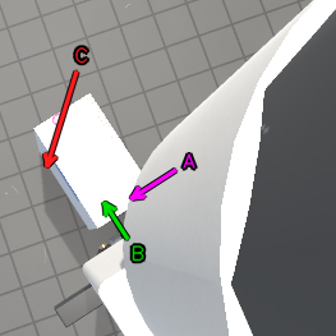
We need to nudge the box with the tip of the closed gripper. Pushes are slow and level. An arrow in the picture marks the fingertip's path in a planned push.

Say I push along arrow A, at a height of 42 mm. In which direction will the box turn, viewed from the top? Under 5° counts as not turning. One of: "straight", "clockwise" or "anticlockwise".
clockwise
